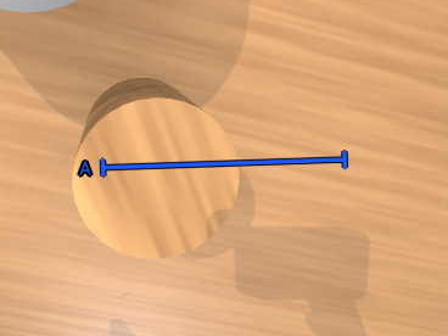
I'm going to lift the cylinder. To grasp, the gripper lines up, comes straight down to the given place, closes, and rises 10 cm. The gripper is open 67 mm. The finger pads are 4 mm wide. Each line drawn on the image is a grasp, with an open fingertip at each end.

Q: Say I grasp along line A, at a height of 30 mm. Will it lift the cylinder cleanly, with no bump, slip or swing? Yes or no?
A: No
